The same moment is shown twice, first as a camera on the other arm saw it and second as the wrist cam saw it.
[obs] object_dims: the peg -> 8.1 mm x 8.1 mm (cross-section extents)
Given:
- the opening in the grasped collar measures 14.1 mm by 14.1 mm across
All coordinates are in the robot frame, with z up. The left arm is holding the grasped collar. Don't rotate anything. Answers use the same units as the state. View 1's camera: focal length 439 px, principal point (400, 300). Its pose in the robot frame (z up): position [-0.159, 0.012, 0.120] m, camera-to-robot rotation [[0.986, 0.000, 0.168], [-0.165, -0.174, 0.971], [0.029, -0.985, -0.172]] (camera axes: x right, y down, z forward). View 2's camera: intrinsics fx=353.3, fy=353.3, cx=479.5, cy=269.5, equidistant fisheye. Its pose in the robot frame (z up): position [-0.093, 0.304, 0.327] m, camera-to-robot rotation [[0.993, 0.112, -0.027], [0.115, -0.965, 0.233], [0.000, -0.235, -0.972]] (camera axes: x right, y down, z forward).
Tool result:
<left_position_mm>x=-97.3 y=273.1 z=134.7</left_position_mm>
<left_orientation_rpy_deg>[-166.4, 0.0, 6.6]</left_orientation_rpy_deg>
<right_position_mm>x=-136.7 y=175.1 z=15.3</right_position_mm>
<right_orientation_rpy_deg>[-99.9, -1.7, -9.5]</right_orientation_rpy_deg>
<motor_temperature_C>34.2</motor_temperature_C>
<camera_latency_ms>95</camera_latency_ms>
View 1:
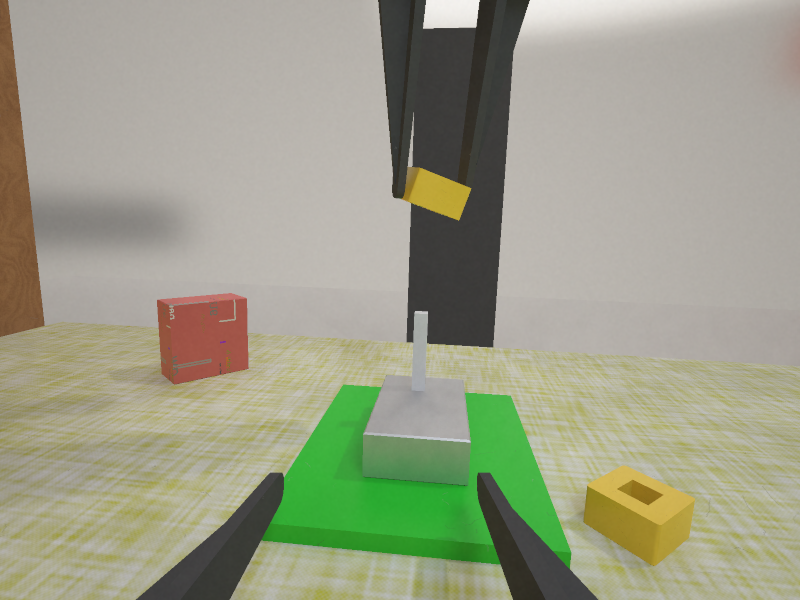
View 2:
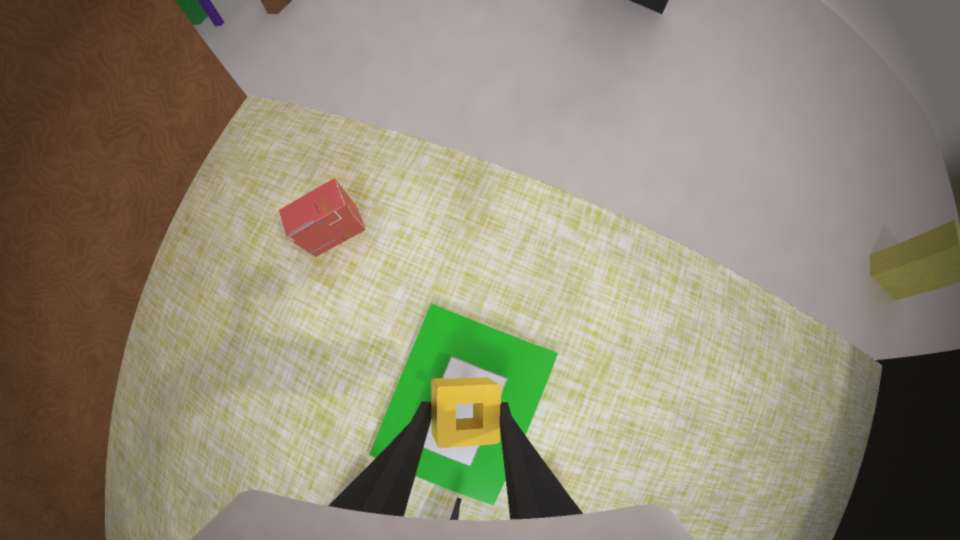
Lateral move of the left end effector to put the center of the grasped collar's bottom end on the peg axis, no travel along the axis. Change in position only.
x=-0.7 y=-2.4 z=0.0
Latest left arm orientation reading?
[-166.4, 0.0, 6.6]
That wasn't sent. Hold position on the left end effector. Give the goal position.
x=-97.3 y=273.1 z=134.7
